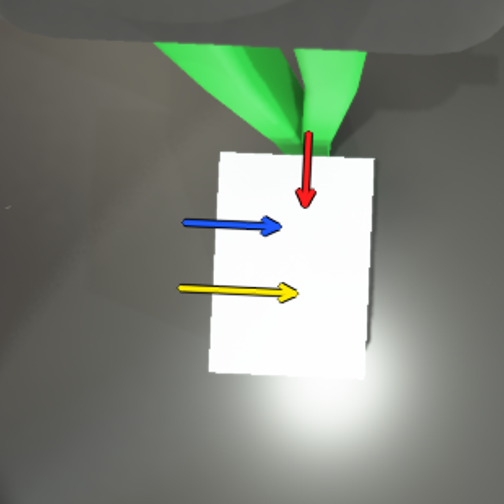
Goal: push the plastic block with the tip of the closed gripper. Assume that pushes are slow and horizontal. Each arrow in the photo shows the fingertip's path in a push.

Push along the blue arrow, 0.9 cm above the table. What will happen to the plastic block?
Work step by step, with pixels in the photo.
The push goes from (185, 222) to (277, 226).
In the photo, it goes mostly right.
The center of mass is at (300, 267). Projected to the push's height, it's at (304, 269).
The push's line passes above the center of mass.
Pushing right, above the center of mass, turns it clockwise.
Answer: It slides, and turns clockwise by about 20° (seen from above).
